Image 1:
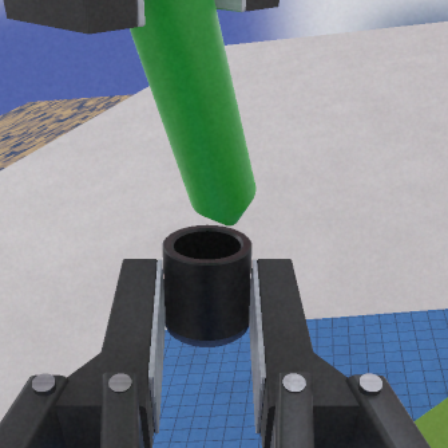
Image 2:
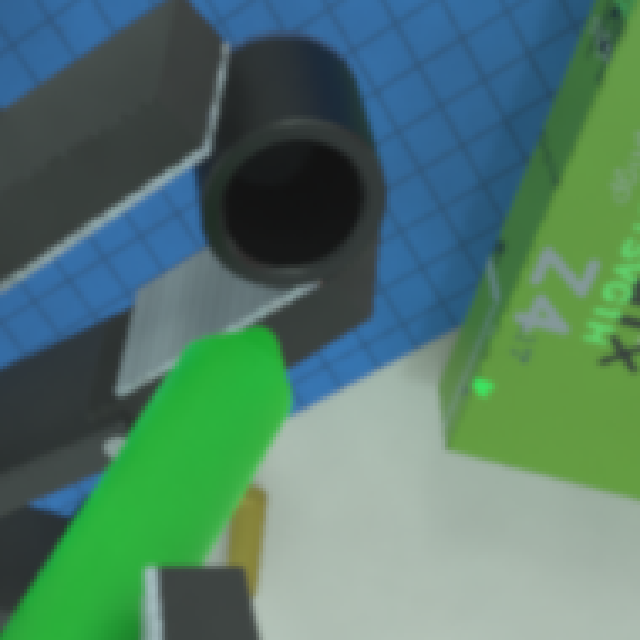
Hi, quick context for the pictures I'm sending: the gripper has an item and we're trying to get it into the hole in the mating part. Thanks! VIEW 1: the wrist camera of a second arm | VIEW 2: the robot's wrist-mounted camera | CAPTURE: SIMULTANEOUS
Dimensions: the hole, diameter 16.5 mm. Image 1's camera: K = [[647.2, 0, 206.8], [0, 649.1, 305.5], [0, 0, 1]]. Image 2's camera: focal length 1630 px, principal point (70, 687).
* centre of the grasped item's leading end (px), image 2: (261, 339)
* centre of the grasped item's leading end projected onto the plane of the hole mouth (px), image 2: (253, 289)

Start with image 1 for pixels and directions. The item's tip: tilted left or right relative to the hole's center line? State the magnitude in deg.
right, 12.1°

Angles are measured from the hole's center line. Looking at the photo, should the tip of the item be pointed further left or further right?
It should be pointed further left.

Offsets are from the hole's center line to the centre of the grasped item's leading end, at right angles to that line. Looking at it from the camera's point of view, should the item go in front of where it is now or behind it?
behind

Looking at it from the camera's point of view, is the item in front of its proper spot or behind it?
front

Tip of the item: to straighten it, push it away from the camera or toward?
Toward
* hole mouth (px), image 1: (207, 243)

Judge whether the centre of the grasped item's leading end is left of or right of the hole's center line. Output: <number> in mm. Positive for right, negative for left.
+5.3

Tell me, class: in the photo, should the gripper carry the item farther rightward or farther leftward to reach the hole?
It should carry it farther leftward.
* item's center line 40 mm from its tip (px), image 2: (119, 576)
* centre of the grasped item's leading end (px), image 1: (230, 219)
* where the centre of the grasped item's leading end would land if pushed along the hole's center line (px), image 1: (229, 262)
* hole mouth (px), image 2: (293, 209)
